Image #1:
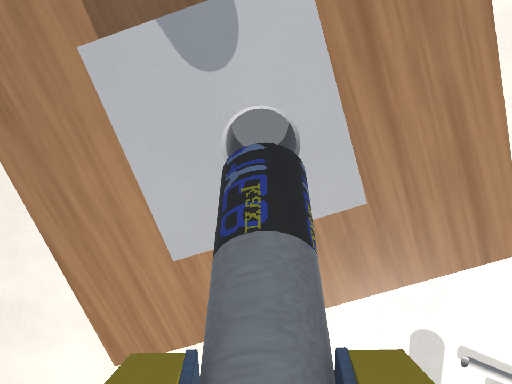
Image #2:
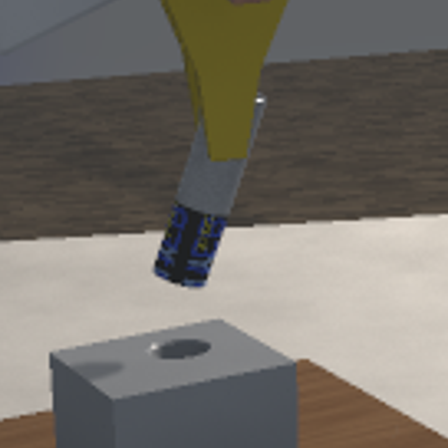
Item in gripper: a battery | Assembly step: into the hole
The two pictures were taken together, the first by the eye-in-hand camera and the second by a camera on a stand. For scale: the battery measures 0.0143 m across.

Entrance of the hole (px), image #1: (260, 145)
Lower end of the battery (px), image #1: (263, 176)
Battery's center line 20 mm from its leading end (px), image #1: (265, 269)
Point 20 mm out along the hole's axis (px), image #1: (262, 174)
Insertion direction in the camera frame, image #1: [-0.01, -0.34, 0.94]
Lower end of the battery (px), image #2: (178, 279)
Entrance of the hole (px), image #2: (178, 348)
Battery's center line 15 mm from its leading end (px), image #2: (196, 224)
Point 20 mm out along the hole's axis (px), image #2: (175, 275)
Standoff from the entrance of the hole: 18.9 mm
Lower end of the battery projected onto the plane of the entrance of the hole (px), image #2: (181, 348)
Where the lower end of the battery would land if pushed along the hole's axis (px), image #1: (262, 148)

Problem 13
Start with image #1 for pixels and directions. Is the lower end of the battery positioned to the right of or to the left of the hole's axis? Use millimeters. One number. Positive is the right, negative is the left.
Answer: 0.3

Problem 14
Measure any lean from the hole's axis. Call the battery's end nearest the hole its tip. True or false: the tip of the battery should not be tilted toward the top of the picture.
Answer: True
